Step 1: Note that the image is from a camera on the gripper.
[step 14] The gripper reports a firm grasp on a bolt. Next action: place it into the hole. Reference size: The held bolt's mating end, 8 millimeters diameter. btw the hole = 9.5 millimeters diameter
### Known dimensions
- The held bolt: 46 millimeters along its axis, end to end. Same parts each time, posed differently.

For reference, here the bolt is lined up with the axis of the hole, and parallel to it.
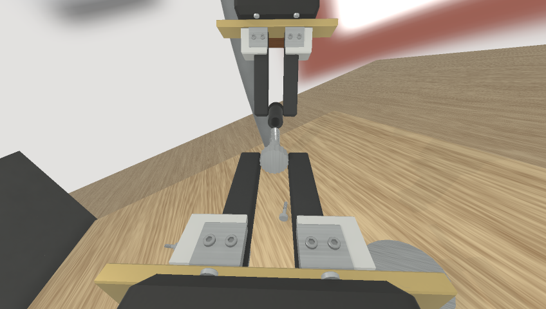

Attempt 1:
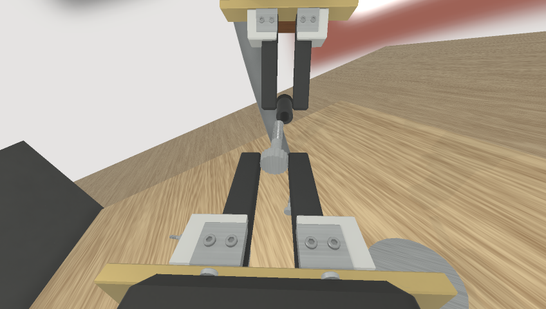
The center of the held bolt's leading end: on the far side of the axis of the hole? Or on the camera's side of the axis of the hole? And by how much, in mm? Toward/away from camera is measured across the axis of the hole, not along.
far side, 1.3 mm
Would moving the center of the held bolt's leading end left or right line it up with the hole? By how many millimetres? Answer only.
right, 4.8 mm
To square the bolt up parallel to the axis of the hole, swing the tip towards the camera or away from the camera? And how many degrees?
away, 9°
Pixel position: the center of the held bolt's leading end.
[278, 123]
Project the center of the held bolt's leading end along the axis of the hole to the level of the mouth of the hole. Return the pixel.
[279, 118]
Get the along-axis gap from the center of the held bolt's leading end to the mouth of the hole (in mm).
11.3 mm

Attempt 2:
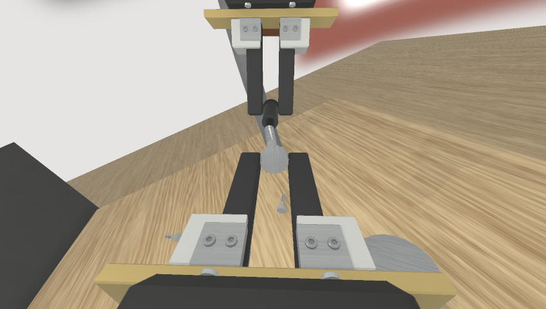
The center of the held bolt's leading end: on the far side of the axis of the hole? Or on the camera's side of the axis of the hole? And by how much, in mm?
far side, 0.1 mm
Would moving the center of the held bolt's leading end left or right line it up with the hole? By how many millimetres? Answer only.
right, 0.3 mm
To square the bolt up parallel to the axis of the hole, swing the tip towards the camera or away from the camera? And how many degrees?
towards, 1°
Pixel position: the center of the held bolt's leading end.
[269, 129]
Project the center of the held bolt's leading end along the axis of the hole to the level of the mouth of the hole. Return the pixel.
[269, 122]
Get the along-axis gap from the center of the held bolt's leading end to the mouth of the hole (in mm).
12.3 mm

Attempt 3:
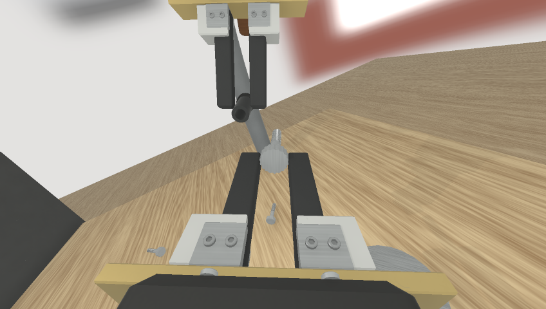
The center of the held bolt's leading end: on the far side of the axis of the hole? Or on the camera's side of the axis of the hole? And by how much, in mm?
far side, 8.5 mm
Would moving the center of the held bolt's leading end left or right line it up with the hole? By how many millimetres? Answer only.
left, 33.6 mm
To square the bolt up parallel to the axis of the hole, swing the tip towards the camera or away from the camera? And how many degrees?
towards, 2°
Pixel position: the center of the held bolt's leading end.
[276, 132]
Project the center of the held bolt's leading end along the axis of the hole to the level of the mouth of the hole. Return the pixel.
[276, 132]
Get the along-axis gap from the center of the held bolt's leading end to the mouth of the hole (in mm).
1.3 mm

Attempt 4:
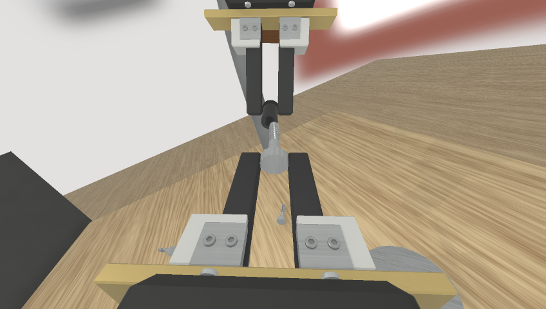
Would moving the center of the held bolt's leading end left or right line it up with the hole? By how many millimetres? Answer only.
left, 4.2 mm
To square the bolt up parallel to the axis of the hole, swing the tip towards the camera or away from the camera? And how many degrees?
away, 9°
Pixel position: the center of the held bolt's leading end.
[273, 125]
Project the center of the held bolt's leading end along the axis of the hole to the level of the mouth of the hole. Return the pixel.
[274, 121]
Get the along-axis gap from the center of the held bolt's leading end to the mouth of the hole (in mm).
8.4 mm

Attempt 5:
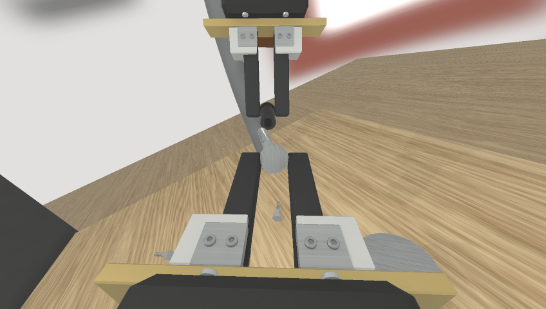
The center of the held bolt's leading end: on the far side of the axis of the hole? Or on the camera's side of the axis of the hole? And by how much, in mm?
camera's side, 0.2 mm
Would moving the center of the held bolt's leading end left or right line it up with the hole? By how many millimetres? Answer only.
right, 5.9 mm
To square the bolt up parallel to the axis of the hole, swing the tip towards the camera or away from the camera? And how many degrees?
away, 1°
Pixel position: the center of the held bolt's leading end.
[261, 131]
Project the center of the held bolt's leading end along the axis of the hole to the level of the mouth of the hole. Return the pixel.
[261, 122]
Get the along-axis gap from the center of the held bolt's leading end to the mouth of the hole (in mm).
18.5 mm

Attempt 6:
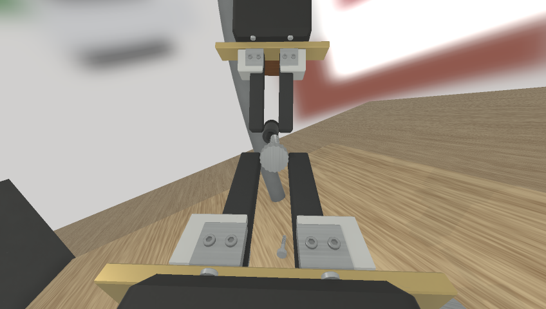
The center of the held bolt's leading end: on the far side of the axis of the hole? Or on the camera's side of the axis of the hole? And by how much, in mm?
camera's side, 0.5 mm
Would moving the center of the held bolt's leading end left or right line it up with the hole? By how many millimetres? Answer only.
left, 4.0 mm
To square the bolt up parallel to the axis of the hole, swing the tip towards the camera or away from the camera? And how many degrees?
0°
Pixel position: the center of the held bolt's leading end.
[274, 138]
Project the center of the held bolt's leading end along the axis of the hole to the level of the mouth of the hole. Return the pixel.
[274, 136]
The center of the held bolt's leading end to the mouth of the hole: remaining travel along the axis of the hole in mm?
Can't tell exactly at this size: roughly 0 to 16 mm. A closer look would help.

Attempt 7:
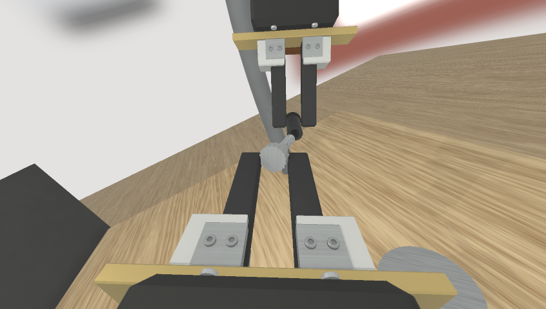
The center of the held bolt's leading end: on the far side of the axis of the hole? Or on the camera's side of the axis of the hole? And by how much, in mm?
camera's side, 3.0 mm
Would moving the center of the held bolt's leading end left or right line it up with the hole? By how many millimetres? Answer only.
right, 4.4 mm
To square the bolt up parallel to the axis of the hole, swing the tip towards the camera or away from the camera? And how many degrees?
towards, 13°
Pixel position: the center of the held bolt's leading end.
[290, 138]
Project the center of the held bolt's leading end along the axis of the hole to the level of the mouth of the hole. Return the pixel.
[289, 131]
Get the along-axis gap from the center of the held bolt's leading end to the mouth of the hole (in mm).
13.5 mm
